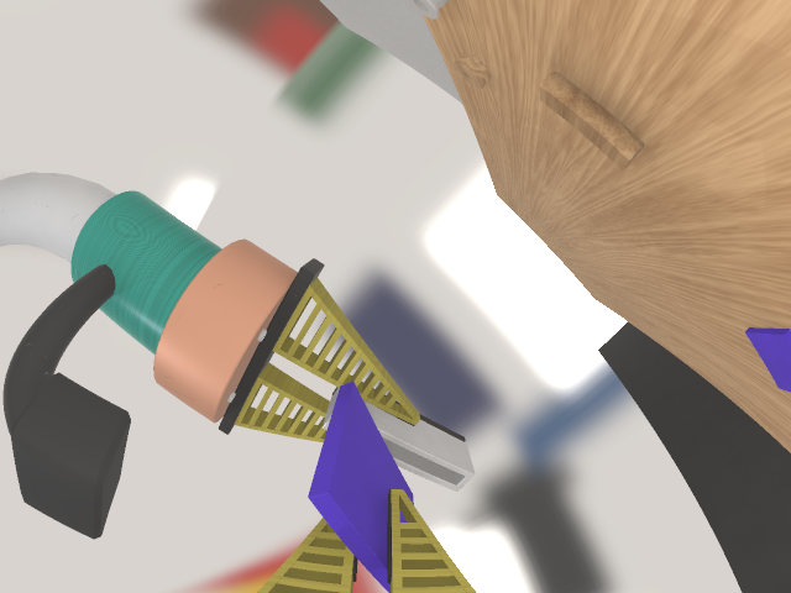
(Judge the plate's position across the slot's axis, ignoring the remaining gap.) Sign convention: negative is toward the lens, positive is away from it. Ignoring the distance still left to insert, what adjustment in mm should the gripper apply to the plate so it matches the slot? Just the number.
7.0

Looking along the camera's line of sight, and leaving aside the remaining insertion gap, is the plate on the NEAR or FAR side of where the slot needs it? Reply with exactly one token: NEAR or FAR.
NEAR

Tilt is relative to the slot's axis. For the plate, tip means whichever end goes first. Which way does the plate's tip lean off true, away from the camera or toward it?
Away

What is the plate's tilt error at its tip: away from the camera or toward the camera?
The tip is off by 2° away from the camera.

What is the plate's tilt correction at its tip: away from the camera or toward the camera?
The tip needs 2° toward the camera.

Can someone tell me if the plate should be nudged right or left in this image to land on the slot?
It should be nudged right.

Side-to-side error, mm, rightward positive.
-9.7 mm

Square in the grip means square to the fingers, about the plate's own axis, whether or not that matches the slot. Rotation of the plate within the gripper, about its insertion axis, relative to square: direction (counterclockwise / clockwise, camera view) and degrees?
counterclockwise, 25°

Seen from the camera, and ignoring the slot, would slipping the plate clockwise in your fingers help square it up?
Yes

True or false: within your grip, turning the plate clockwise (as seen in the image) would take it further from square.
False

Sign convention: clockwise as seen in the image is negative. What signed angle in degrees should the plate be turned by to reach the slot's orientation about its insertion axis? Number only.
35

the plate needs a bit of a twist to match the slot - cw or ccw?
ccw

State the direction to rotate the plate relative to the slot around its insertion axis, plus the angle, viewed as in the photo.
counterclockwise, 35°
